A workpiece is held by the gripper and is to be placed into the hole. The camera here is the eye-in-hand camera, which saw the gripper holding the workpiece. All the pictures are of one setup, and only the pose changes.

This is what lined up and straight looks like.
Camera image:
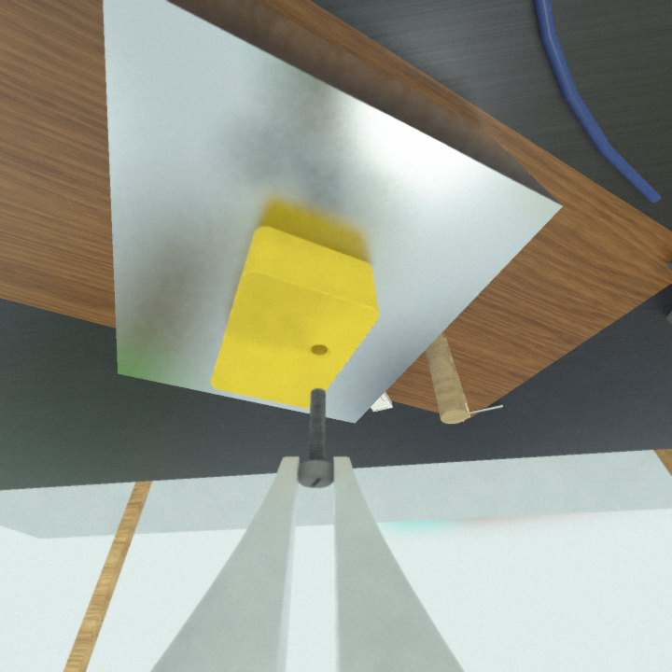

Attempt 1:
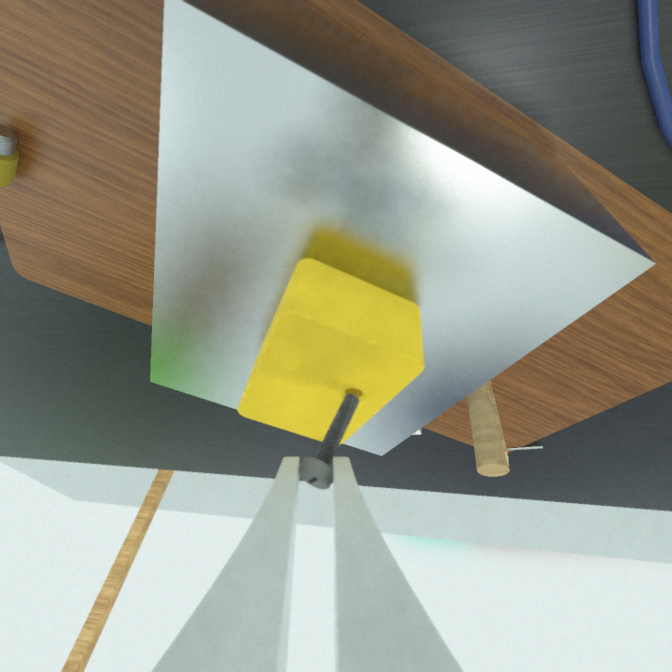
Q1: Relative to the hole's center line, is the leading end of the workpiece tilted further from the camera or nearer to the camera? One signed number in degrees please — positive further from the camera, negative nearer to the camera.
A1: 0
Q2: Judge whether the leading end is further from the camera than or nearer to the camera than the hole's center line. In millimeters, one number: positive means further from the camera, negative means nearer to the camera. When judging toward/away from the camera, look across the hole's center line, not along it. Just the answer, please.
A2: -3.4
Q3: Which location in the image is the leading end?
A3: (352, 398)
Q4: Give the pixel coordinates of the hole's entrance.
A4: (353, 395)
